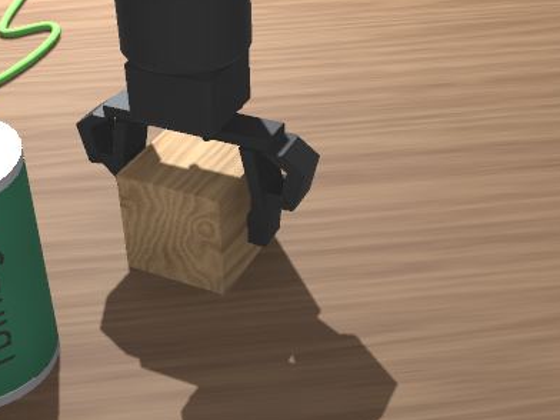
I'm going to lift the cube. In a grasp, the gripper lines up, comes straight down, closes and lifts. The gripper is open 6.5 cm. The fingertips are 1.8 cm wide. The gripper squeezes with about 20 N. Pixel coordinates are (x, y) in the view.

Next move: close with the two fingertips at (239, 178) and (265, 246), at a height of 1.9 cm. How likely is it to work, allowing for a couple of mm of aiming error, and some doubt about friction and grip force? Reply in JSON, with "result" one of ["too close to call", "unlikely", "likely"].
{"result": "unlikely"}
